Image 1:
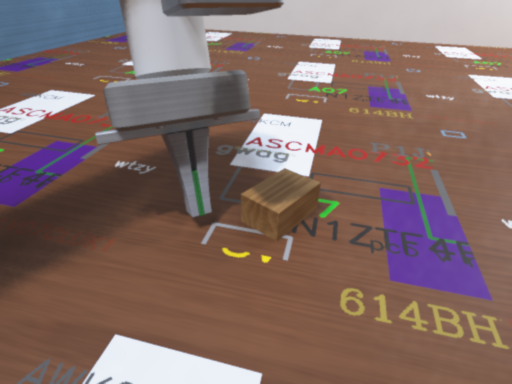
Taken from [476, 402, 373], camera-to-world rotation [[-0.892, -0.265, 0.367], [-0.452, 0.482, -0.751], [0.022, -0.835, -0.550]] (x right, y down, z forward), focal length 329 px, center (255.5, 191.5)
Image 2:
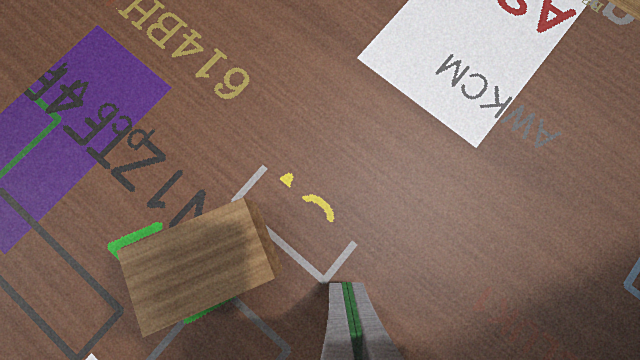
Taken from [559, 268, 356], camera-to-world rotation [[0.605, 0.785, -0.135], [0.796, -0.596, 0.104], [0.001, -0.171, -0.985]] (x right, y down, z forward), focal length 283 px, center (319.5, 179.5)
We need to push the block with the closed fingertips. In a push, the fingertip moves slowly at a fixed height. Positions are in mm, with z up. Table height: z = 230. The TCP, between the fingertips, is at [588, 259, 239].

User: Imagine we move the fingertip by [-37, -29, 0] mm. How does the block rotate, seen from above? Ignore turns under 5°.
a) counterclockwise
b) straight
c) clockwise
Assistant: a
